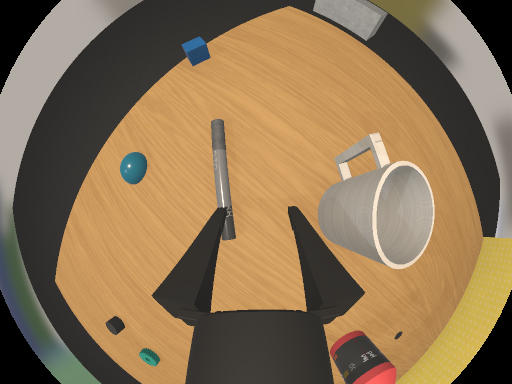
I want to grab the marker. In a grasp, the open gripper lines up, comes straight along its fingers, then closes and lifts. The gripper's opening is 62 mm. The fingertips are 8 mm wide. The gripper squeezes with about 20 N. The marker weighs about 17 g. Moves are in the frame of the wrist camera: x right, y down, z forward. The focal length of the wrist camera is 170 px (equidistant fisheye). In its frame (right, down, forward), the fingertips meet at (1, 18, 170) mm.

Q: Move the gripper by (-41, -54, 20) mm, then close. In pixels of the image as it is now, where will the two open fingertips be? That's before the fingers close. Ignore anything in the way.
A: (195, 161) and (248, 159)

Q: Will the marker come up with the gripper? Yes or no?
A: Yes

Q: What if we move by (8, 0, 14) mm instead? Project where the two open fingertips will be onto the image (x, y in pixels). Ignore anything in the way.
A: (235, 208) and (292, 207)

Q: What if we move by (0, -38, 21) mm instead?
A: (229, 174) and (284, 173)

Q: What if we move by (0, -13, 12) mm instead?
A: (228, 197) and (286, 196)
